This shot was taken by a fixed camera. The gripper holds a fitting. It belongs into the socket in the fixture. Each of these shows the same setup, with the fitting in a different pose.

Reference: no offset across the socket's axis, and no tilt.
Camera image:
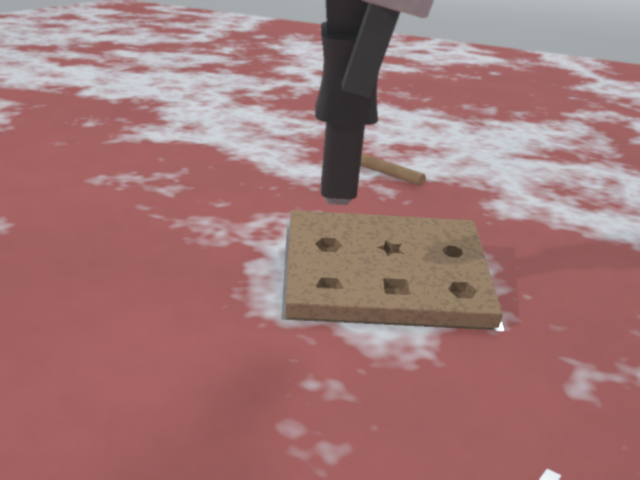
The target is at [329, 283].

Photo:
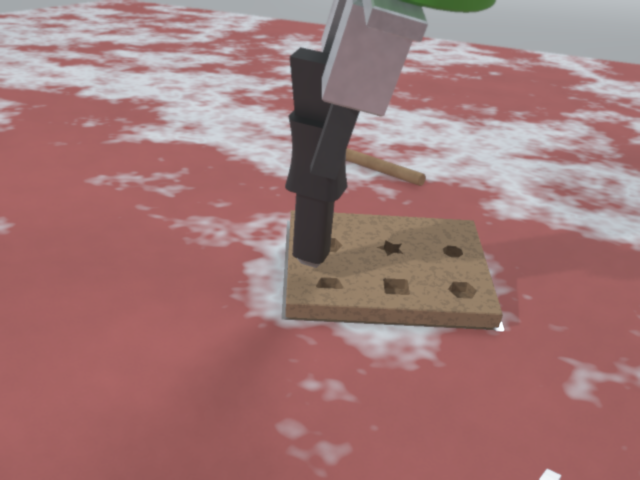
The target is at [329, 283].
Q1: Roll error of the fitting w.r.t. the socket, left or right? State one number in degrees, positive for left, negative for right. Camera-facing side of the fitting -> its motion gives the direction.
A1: 22

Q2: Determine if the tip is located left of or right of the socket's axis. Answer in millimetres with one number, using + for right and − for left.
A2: -8

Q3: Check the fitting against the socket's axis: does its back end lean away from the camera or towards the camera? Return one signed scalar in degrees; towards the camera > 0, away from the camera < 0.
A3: 0
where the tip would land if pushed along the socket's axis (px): [309, 272]
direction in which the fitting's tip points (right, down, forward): [-0.07, 0.82, 0.57]

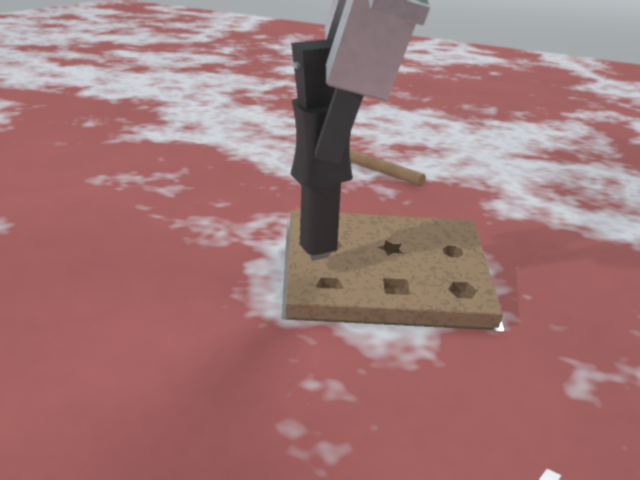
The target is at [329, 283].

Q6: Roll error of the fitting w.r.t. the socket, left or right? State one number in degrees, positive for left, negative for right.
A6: -25

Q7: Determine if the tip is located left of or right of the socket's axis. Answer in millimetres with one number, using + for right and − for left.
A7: -6

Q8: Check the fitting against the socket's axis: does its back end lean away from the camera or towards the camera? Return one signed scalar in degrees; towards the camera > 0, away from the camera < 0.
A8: -5
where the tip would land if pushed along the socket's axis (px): [316, 270]
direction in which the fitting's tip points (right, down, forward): [-0.04, 0.87, 0.50]

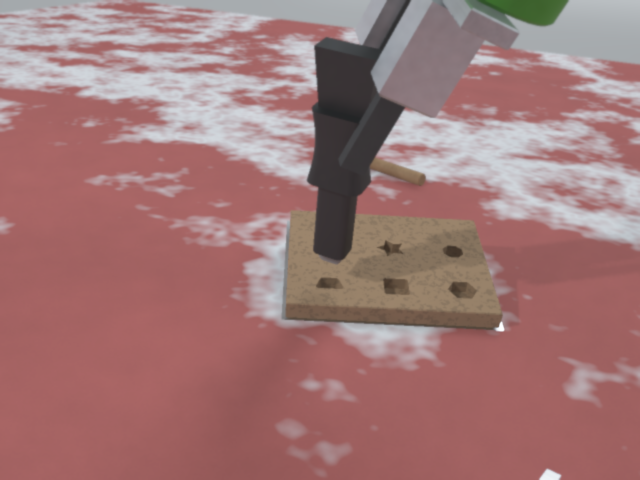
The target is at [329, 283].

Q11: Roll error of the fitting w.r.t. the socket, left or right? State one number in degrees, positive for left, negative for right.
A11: 25

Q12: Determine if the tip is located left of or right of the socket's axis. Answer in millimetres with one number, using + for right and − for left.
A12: 0

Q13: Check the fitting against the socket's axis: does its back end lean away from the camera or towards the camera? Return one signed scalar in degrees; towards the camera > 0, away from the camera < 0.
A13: 0
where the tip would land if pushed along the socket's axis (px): [329, 280]
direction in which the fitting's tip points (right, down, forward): [-0.07, 0.82, 0.57]

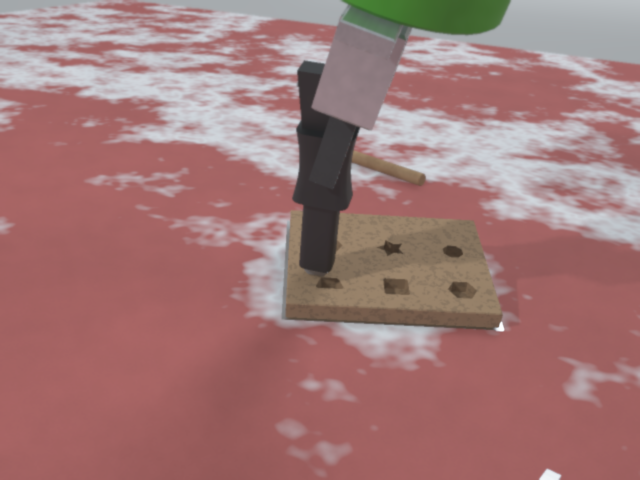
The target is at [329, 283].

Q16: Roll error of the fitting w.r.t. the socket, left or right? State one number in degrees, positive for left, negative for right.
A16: 14

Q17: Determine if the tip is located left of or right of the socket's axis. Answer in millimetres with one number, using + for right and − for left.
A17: -6

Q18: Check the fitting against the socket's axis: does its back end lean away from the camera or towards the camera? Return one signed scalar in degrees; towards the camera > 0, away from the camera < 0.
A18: 0
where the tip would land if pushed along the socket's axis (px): [316, 274]
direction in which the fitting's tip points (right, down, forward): [-0.07, 0.82, 0.57]

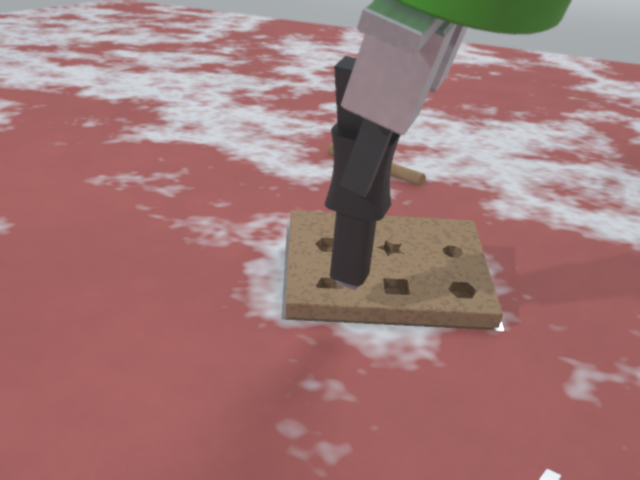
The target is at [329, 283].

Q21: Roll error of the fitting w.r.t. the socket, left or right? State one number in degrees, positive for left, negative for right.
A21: 23

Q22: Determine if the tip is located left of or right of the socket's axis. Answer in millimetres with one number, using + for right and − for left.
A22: 7

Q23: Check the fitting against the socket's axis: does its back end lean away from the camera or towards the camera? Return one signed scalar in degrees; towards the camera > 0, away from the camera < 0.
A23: 0
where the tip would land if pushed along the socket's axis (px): [346, 305]
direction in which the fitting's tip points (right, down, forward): [-0.07, 0.82, 0.57]

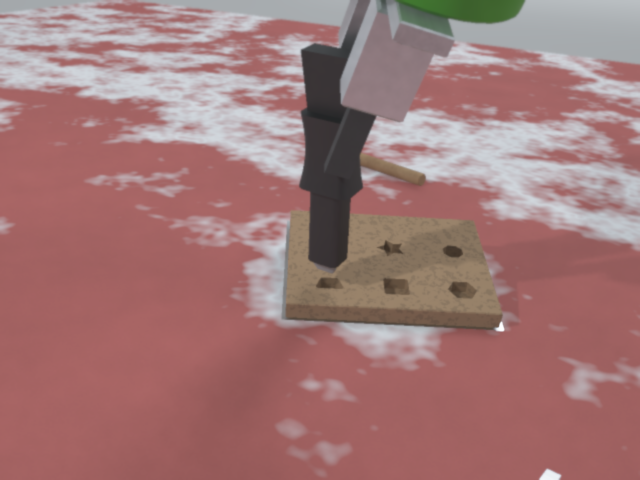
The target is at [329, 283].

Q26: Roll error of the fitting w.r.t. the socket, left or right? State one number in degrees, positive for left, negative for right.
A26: 30

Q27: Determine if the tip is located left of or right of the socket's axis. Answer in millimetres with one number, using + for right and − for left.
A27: -1

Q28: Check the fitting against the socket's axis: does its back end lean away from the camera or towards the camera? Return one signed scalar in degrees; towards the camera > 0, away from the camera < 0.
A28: -5
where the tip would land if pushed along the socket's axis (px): [326, 282]
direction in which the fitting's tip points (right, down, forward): [-0.03, 0.87, 0.50]
